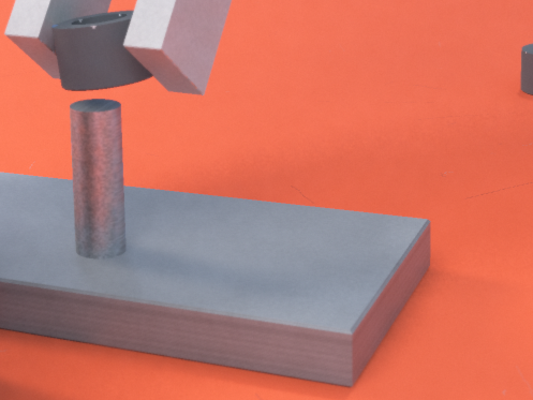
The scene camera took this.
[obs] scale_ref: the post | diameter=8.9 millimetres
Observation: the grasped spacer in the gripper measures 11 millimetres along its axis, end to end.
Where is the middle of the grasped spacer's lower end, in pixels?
(108, 80)

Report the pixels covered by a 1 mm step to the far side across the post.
1.5

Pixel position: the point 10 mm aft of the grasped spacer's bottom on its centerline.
(99, 24)

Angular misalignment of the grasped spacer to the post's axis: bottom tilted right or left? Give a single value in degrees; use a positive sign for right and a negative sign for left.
+7

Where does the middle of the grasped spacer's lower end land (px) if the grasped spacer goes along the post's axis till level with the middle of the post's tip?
(109, 99)

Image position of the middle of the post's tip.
(95, 105)

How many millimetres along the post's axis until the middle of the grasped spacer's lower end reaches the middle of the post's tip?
3.4 mm

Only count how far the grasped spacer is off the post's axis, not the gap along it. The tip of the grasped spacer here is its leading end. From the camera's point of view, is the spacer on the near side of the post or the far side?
The far side.

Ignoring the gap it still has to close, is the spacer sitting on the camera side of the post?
No

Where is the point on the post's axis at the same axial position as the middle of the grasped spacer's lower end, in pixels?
(94, 86)

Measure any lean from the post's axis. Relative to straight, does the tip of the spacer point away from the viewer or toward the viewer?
toward

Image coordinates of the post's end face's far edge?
(95, 98)

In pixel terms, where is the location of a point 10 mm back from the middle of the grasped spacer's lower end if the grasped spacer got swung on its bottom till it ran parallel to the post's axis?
(106, 24)

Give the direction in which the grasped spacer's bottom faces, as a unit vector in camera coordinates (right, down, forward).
[0.16, 0.98, 0.13]

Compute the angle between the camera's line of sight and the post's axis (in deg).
75
